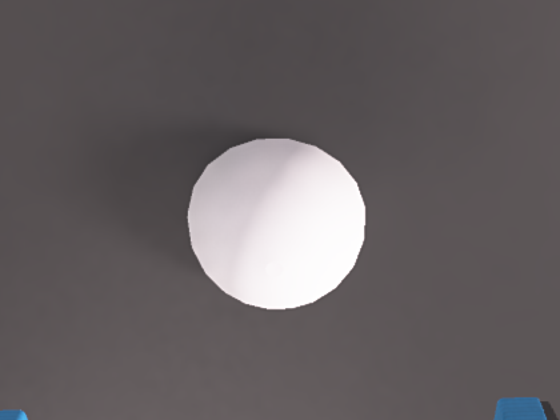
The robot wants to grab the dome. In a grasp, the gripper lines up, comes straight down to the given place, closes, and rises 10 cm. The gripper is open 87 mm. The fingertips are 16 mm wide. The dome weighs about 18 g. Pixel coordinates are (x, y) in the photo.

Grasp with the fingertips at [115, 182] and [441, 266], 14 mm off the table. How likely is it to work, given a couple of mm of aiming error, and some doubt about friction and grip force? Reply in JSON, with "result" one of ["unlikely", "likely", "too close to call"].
{"result": "too close to call"}
